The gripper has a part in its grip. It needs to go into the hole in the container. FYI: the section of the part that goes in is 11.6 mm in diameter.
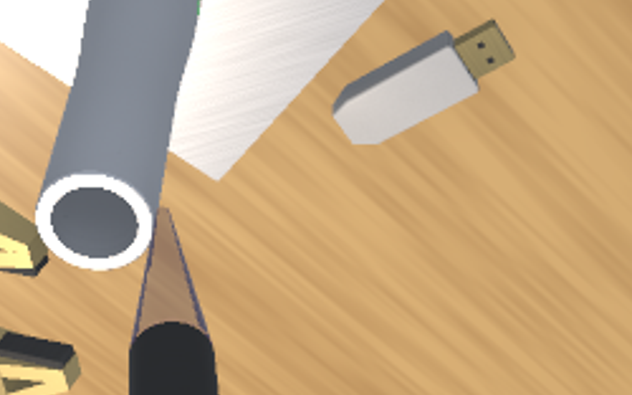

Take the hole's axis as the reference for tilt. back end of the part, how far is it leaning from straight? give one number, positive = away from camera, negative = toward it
-10.3°
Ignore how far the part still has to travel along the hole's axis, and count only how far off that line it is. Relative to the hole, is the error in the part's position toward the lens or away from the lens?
Toward the lens
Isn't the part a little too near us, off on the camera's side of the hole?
Yes
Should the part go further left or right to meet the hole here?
left
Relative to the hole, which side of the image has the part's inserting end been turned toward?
Left
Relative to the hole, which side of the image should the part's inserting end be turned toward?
Right
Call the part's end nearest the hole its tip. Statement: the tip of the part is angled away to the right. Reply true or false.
false
